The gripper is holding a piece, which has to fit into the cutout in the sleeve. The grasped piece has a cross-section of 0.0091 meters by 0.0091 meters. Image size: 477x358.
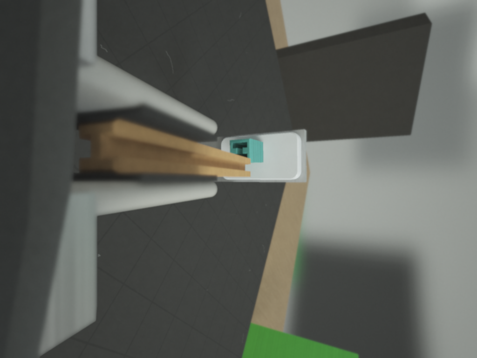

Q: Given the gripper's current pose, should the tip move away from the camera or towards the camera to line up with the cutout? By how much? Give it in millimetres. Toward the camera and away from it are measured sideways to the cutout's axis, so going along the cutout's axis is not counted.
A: Away, 8.0 mm
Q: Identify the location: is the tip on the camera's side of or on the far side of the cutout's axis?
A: Camera's side
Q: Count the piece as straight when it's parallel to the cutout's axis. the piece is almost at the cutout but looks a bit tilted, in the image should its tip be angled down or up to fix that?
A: its tip should be angled up.
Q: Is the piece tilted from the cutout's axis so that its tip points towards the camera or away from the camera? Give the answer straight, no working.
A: Away
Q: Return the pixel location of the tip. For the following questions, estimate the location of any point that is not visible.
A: (242, 168)
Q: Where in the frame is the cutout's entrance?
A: (239, 150)
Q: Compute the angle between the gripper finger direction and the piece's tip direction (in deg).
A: 0°
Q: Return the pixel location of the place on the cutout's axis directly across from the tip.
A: (230, 149)
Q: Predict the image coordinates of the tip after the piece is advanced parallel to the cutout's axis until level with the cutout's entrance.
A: (251, 168)
